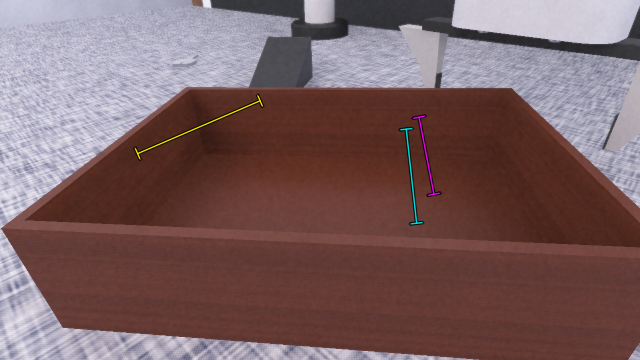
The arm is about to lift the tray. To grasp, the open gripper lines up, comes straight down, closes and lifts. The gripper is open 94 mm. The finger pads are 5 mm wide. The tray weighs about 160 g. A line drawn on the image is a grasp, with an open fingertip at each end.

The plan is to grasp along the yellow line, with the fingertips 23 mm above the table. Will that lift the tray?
No.
